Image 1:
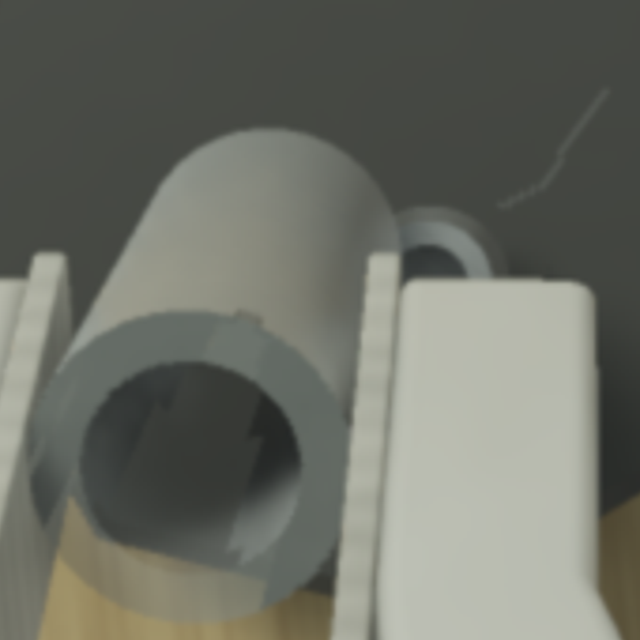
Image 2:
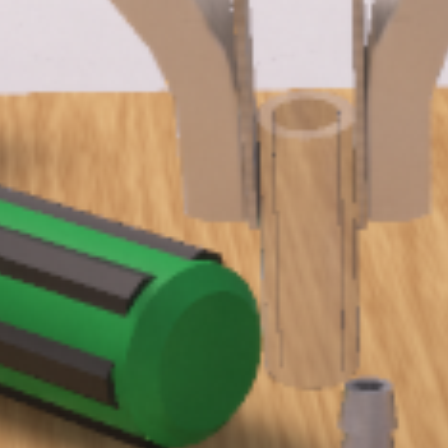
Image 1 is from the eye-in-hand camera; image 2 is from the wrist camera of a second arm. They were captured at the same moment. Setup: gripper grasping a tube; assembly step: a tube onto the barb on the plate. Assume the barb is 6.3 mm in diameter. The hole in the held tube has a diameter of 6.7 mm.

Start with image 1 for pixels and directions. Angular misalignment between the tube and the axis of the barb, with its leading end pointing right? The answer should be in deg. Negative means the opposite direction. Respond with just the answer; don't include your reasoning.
1

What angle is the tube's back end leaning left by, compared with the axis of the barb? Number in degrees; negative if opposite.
1

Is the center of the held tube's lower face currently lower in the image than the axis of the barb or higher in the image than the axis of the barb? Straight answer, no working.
higher

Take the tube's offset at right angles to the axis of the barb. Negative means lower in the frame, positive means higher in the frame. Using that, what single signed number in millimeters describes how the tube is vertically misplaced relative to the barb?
+1.1 mm

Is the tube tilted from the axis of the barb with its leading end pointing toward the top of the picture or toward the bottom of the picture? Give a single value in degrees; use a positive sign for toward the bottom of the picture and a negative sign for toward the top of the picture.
-13

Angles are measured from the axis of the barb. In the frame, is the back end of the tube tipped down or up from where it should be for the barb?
down

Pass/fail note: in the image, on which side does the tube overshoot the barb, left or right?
Left

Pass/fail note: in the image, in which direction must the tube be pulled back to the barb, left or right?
Right

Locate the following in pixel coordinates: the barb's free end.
(428, 285)

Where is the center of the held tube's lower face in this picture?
(271, 255)

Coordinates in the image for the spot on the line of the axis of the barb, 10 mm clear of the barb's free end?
(421, 283)

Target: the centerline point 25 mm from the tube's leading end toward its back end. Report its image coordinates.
(205, 430)

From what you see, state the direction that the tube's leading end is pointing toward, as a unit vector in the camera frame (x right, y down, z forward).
[0.00, -0.26, 0.96]

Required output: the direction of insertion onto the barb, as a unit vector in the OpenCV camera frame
[-0.02, -0.03, 1.00]

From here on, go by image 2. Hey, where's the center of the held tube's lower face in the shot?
(312, 365)

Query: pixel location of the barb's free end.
(368, 385)

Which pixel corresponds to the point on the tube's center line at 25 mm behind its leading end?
(306, 153)

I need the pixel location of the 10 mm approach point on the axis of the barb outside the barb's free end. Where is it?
(370, 293)

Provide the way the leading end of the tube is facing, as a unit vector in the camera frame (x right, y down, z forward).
[0.03, 0.82, 0.57]

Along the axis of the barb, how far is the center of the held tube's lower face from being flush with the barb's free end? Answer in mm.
1.7 mm

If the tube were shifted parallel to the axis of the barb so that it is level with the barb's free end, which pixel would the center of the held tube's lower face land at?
(312, 380)

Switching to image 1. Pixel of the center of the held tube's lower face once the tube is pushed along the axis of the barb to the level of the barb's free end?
(274, 256)
